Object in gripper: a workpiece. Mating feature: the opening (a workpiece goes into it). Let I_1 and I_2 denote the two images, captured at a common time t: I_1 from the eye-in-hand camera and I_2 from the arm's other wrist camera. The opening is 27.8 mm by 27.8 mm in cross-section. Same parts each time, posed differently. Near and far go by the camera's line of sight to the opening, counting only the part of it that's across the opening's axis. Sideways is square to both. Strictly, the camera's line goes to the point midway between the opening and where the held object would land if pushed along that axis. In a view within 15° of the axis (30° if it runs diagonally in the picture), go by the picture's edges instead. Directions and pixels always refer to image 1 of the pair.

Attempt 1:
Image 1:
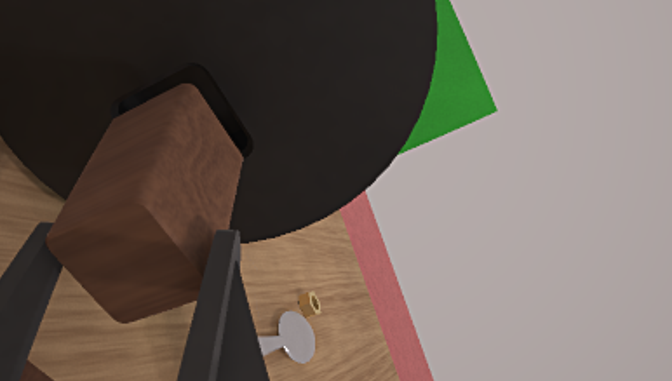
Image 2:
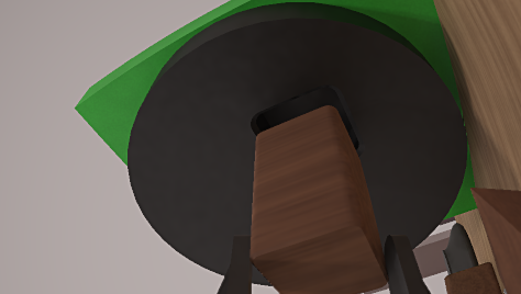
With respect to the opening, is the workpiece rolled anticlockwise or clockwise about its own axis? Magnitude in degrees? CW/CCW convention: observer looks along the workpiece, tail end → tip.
0.0 deg

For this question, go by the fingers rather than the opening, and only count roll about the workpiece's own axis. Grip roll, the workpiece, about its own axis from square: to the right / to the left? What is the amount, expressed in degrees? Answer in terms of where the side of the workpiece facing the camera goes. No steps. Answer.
left, 27.2 deg

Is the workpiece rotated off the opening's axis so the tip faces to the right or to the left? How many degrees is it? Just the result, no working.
0.0 deg

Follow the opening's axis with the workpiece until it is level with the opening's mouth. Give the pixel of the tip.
[182, 127]

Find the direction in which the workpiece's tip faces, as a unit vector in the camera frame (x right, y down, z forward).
[0.00, -0.45, 0.89]

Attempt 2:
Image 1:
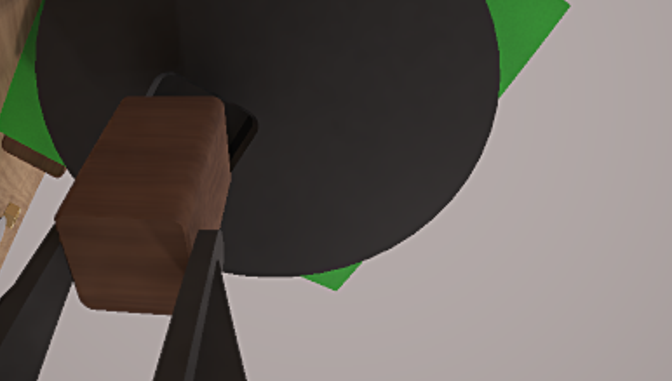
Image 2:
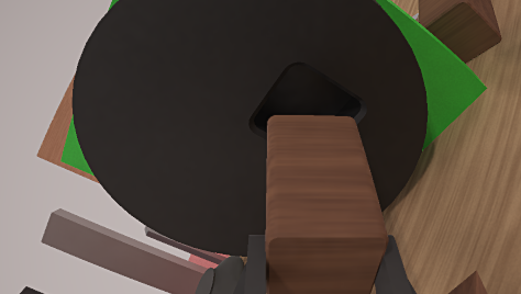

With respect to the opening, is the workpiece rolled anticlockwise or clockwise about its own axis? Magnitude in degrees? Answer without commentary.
anticlockwise, 31.9 deg

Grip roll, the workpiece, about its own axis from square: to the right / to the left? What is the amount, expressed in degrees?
0.0 deg

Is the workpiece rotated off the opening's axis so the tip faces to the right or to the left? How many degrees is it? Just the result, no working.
right, 1.7 deg

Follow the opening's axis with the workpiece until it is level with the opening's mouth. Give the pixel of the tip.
[184, 118]

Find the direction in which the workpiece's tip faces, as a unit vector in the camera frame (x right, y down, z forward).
[0.00, -0.45, 0.89]
